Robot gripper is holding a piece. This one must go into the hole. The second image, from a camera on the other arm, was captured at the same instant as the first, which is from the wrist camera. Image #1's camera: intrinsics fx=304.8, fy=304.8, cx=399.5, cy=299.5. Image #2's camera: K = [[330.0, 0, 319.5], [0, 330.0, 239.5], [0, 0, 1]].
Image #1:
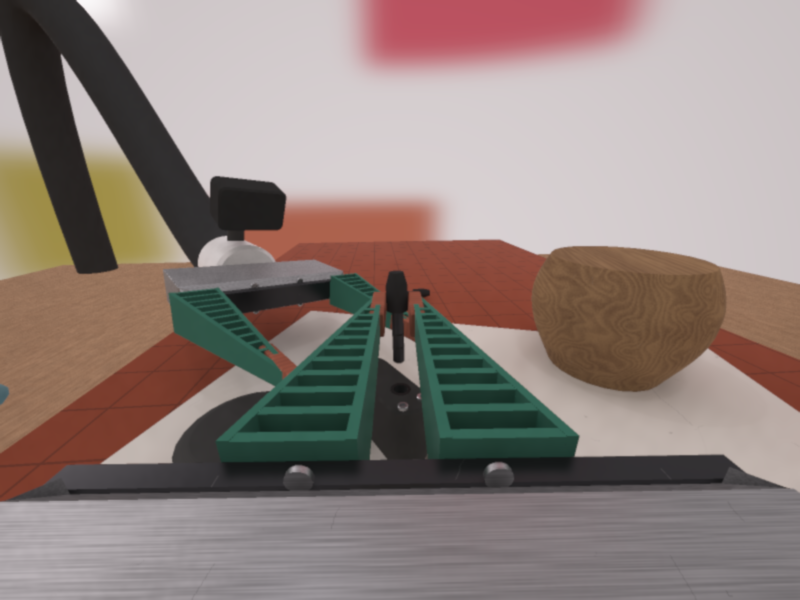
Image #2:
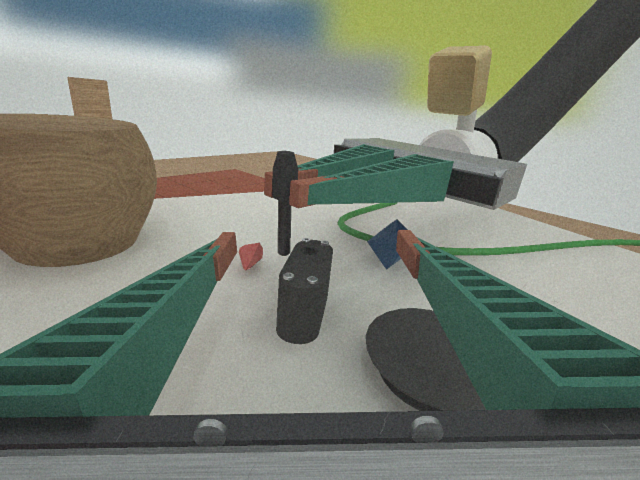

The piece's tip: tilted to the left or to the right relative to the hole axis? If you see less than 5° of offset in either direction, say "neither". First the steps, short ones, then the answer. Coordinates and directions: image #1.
Tip at (398, 361)
50 mm back along its center line: (396, 272)
If it were straight, that would be at (398, 273)
The difference has a component of 2.0 px to the left
At about 2.01 px/mm, that's 2.0 / 2.01 = 1.0 mm
Its back end leans asin(1.0 / 50) = 1° that way, so its tip points to the right
Answer: neither

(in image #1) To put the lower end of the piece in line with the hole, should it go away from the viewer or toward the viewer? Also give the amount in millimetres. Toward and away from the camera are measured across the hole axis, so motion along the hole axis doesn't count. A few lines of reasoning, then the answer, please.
Image #1: tip at (398, 361), hole at (400, 389)
Image #2: tip at (283, 253), hole at (309, 250)
Let g be the gap along the axis, d the offset away from image #1's camera, and s the offset to the right in image #1
s ≈ -0.7 mm
In image #1 it looks 14.4 mm out along the axis: 0.81 g + 0.59 d = 14.4
In image #2 it looks -2.7 mm out along the axis: 0.91 g - 0.31 d + 0.29 s = -2.7
Solving: g = 3.8 mm, d = 19.2 mm
Answer: 19.2 mm toward

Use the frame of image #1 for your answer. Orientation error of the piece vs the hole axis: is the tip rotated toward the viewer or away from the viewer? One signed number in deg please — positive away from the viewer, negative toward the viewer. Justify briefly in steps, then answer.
Tip at (398, 361)
50 mm back along its center line: (396, 272)
If it were straight, that would be at (398, 273)
The difference has a component of 1.6 px away from the viewer
At about 0.52 px/mm, that's 1.6 / 0.52 = 3.1 mm
Its back end leans asin(3.1 / 50) = 4° that way, so its tip points toward the viewer
Answer: -4
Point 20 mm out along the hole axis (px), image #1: (400, 353)
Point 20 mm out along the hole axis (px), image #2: (312, 216)
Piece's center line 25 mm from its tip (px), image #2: (284, 207)
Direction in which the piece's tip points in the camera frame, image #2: [-0.07, 0.89, 0.44]
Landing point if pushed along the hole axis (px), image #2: (283, 260)
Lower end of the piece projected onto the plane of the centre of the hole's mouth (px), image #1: (399, 367)

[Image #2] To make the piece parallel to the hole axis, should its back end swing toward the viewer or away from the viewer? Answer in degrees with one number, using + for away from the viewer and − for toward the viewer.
3

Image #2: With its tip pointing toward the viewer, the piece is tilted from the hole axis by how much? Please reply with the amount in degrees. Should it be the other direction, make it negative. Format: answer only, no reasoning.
-3

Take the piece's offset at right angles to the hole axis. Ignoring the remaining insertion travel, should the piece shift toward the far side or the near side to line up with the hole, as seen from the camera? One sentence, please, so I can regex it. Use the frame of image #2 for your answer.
It should shift toward the far side.
